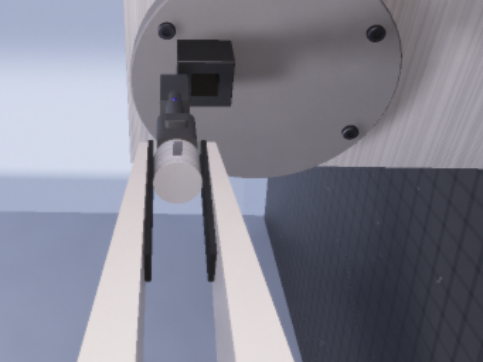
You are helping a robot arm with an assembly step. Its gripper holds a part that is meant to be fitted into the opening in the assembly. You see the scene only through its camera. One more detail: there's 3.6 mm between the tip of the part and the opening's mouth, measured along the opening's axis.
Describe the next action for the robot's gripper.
Tilt the part's back end 6° away from the viewer, pivoting on its leading end. Shift the part 11 mm to the right and 3 mm away from the viewer. Then guide it straight in.

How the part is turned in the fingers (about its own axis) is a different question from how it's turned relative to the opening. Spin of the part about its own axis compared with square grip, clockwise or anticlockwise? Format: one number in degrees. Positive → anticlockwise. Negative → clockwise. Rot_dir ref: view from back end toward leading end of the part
0

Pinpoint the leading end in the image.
(173,85)

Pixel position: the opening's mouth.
(205,85)

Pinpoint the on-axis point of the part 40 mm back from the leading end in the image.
(176,161)

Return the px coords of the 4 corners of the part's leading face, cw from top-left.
(160,74), (187,74), (186,96), (160,97)

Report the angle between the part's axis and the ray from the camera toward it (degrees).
30°

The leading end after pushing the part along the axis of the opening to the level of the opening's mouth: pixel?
(173,79)
